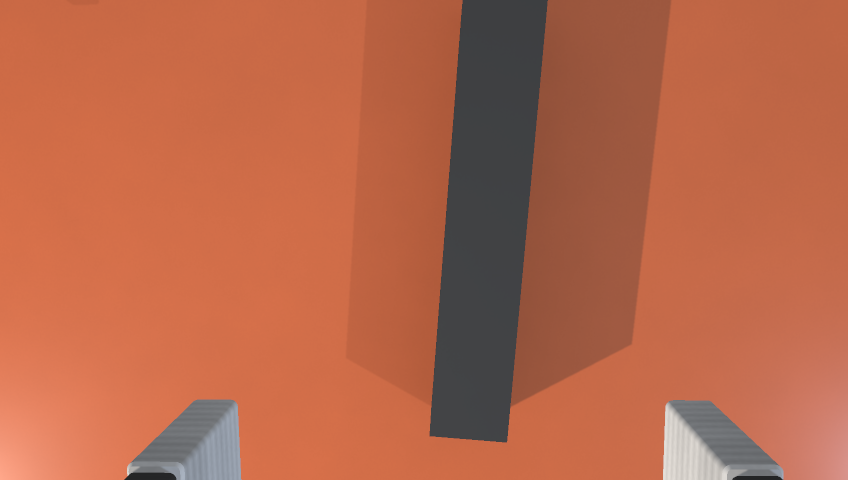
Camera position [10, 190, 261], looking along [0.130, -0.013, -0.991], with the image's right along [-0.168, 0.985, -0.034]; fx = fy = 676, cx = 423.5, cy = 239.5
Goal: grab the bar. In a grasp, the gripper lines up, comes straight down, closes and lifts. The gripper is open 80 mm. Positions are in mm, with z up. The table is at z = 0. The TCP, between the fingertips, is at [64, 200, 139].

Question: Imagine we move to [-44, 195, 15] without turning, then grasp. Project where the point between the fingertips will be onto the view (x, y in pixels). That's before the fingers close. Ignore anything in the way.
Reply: [489, 4]

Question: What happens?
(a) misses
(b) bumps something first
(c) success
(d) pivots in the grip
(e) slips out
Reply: c
